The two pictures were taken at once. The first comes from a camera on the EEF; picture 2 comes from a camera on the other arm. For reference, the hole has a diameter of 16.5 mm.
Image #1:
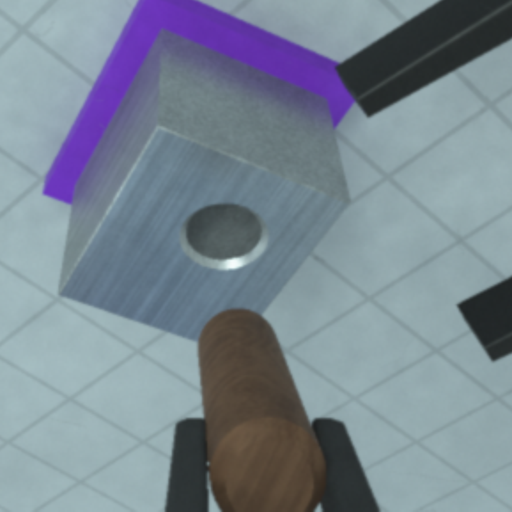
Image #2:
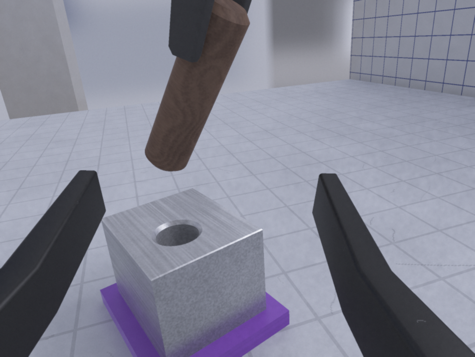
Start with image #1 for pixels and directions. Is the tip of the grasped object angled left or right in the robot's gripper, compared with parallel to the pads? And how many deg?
1 degree left
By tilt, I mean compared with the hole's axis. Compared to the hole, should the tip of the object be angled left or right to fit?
Right.
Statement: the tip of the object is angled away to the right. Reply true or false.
false
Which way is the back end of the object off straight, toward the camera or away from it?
Toward the camera, by 32°.
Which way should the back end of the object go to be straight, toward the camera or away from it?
Away from the camera, by 32°.
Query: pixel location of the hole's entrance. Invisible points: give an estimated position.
(223, 237)
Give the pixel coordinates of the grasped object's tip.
(237, 345)
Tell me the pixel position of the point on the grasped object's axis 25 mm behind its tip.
(248, 395)
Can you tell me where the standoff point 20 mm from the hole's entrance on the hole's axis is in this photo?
(227, 308)
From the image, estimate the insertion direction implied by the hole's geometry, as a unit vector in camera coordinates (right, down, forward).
[0.01, -0.55, 0.84]
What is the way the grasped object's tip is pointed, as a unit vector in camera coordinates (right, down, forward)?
[0.00, -0.02, 1.00]
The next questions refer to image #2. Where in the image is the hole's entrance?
(177, 232)
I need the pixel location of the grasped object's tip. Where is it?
(164, 160)
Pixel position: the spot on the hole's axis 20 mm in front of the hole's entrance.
(169, 183)
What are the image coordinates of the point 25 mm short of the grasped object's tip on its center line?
(188, 99)
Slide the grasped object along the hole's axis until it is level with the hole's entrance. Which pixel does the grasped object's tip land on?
(176, 234)
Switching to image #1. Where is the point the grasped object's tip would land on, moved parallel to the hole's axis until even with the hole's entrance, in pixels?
(230, 235)
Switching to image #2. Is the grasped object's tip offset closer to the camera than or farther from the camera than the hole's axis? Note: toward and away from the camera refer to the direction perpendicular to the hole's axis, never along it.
closer
